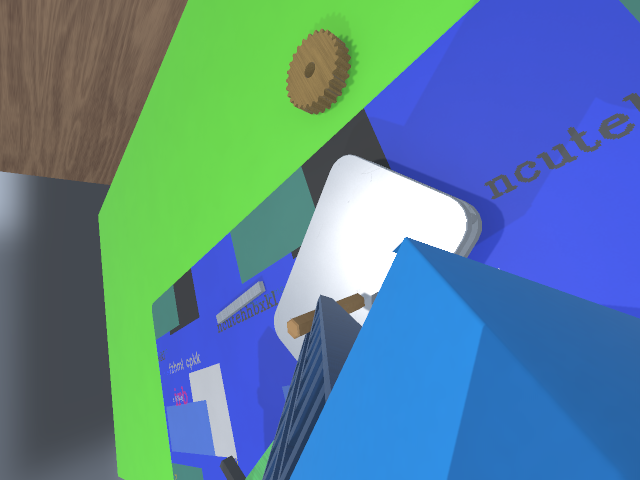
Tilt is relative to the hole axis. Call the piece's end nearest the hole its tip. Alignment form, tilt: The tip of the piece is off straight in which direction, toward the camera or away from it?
The tip is off straight by 3° toward the camera.

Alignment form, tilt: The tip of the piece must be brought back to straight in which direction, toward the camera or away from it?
The tip must be brought back 3° away from the camera.

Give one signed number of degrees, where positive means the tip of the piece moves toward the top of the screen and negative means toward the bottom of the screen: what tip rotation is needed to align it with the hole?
-6

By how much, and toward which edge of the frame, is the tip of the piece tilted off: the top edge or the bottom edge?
6° toward the top edge

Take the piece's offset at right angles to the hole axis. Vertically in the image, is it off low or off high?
High

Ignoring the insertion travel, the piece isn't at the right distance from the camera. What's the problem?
It's too far from the camera.

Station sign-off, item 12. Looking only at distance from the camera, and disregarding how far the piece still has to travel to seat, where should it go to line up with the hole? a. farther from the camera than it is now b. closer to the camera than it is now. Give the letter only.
b
